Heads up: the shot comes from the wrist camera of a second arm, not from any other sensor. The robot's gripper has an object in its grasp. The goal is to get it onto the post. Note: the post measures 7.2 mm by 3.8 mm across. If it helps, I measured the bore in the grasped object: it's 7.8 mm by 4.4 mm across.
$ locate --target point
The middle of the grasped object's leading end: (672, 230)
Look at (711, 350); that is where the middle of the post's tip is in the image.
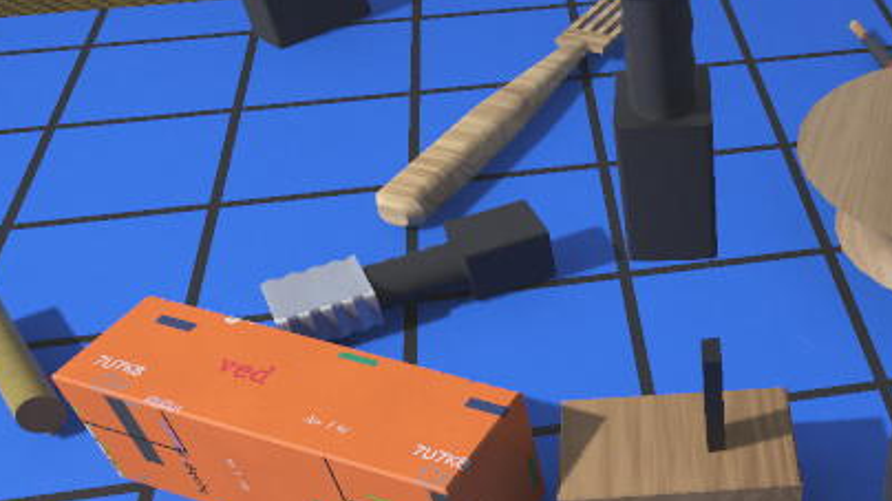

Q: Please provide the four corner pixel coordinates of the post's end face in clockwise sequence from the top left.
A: (700, 338), (719, 337), (722, 361), (702, 362)

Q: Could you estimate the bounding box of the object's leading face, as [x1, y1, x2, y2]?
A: [628, 199, 718, 263]

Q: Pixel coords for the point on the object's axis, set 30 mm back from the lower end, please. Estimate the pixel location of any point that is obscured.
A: (659, 52)

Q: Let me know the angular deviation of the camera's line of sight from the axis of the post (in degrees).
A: 50°

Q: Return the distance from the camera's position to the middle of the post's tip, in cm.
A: 20.4 cm

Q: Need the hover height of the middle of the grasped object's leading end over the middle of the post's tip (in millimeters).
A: 29 mm

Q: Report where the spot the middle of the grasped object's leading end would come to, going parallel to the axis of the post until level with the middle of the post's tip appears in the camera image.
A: (682, 361)

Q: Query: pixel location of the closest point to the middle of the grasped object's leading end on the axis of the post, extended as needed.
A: (705, 218)

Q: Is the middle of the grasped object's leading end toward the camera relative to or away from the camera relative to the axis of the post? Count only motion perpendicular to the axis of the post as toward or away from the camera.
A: toward

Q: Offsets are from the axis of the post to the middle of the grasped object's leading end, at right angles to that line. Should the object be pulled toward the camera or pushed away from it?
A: pushed

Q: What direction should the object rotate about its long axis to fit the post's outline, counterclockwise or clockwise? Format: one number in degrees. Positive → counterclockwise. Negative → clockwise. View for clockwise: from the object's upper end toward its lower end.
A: 2
